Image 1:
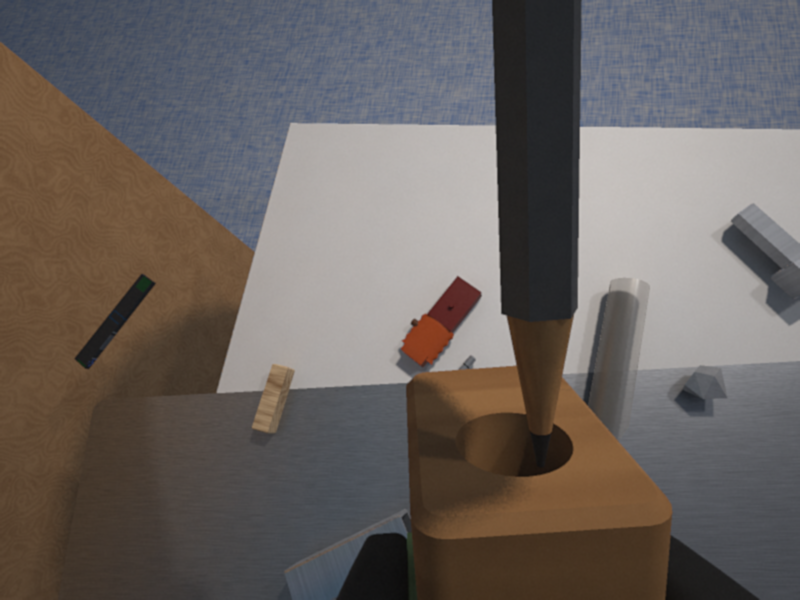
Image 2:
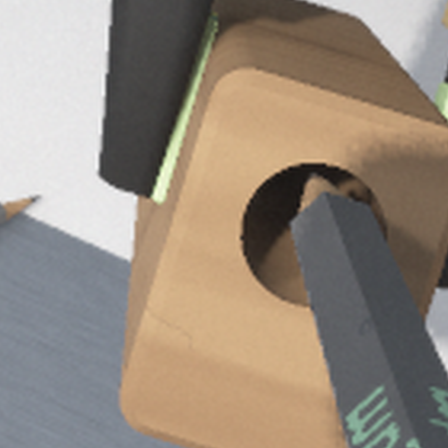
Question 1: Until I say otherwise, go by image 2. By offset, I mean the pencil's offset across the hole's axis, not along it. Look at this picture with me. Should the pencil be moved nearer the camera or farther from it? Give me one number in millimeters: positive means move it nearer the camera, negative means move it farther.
-5 mm

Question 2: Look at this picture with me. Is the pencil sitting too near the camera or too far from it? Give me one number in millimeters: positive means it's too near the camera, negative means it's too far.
+5 mm
